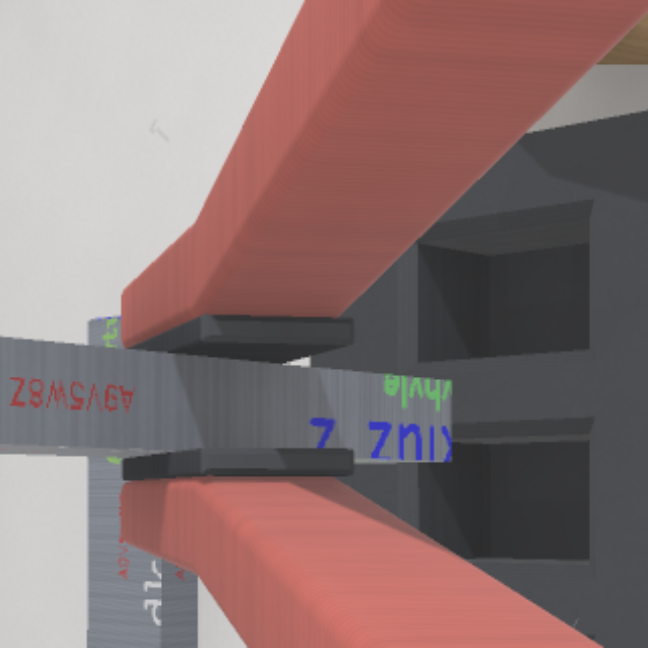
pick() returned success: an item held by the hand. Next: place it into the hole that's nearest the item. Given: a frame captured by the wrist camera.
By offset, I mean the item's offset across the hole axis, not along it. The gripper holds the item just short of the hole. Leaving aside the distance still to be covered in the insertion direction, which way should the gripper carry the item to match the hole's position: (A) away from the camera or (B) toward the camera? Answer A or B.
A
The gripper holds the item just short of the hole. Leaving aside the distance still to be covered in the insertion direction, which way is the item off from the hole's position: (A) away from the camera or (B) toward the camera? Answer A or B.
B
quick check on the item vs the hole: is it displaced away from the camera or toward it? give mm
toward the camera, 1.1 mm
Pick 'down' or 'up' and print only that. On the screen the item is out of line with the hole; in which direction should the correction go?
down
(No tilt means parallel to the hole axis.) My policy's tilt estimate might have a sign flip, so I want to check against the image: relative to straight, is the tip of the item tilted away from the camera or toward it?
The tip is tilted away from the camera.
